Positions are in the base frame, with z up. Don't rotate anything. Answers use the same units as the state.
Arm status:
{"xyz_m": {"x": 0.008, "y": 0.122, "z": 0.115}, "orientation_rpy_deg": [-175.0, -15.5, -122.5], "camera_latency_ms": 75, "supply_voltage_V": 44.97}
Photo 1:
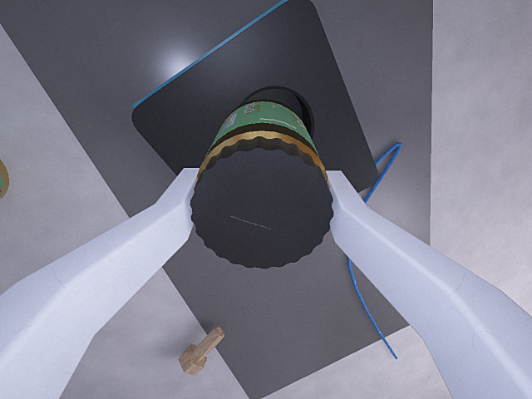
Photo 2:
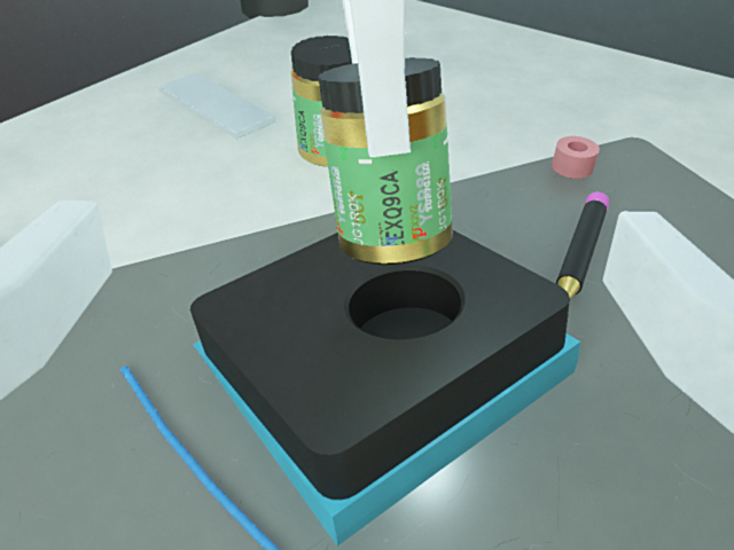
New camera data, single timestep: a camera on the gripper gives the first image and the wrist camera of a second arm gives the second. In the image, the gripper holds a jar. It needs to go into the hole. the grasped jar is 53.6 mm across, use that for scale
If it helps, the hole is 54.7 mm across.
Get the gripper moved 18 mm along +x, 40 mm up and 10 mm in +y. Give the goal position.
{"x": 0.026, "y": 0.132, "z": 0.155}
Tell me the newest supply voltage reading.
44.97 V
